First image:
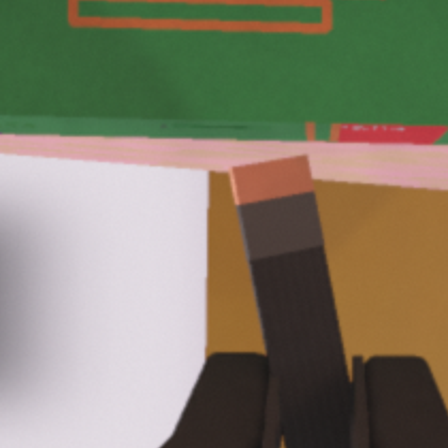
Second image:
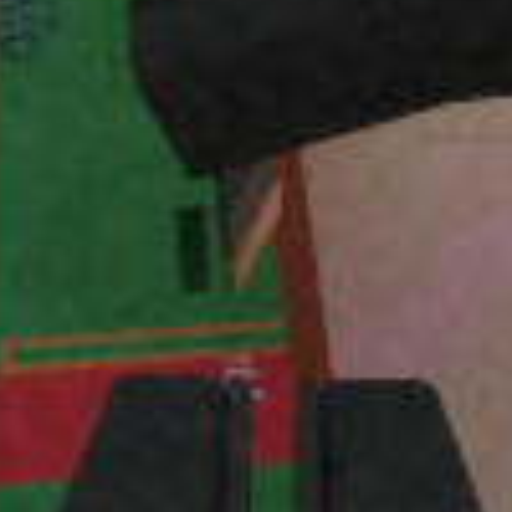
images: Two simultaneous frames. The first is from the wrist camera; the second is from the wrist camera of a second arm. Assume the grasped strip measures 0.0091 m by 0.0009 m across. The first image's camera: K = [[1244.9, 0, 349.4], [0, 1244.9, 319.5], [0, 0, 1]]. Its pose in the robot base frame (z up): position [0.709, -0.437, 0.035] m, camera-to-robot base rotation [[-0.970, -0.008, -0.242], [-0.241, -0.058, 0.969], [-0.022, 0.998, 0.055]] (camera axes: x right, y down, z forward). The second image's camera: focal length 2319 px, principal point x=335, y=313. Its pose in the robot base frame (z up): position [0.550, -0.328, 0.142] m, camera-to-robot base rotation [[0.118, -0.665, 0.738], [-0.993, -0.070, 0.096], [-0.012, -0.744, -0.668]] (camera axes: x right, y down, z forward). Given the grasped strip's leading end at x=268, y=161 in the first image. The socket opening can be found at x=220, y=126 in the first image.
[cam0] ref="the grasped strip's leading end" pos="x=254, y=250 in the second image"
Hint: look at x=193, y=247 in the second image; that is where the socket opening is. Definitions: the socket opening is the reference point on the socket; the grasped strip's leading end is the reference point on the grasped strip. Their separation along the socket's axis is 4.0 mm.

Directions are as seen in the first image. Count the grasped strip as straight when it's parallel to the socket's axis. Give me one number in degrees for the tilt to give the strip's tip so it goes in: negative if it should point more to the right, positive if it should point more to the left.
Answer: -12°
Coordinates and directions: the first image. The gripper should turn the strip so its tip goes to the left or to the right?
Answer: So the tip goes to the right.
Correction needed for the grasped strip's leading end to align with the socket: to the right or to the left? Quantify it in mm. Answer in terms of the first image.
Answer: left, 5.2 mm
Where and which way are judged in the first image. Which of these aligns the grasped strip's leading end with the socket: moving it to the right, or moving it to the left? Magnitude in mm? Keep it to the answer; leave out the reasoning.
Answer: left, 5.2 mm
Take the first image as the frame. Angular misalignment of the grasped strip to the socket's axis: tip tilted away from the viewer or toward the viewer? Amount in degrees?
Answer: toward, 1°
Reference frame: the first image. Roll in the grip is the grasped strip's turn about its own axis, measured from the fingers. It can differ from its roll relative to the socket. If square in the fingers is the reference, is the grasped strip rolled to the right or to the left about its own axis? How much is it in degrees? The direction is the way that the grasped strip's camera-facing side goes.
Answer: right, 28°
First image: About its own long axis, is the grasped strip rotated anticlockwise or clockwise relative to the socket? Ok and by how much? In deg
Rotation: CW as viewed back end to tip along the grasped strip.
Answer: clockwise, 27°
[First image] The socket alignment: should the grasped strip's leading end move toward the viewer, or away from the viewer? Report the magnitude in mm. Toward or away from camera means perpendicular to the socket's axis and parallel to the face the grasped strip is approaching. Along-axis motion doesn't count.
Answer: away, 5.0 mm
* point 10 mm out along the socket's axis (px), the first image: x=219, y=217
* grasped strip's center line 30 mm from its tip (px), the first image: x=321, y=432
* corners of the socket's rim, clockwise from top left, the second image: x=176, y=207, x=203, y=205, x=211, y=289, x=183, y=291
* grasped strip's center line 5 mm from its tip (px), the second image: x=250, y=209
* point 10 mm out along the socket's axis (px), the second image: x=186, y=148
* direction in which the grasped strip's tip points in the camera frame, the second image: [0.03, 0.59, 0.81]
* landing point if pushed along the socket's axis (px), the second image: x=256, y=288
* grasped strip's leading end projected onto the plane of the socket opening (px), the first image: x=269, y=123
